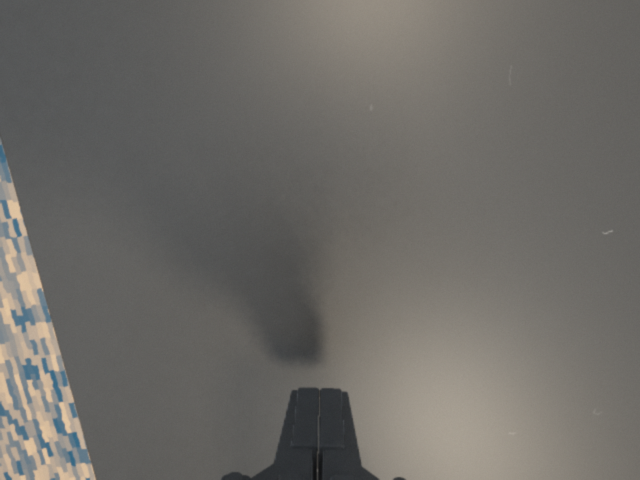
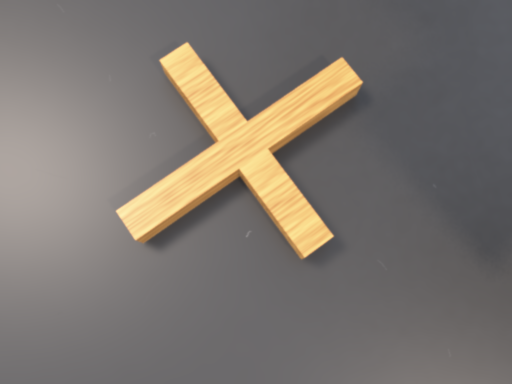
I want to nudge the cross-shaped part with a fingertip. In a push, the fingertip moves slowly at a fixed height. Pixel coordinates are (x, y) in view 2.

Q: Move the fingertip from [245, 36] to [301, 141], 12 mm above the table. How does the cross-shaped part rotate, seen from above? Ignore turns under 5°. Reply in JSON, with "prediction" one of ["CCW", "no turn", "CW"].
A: {"prediction": "CW"}
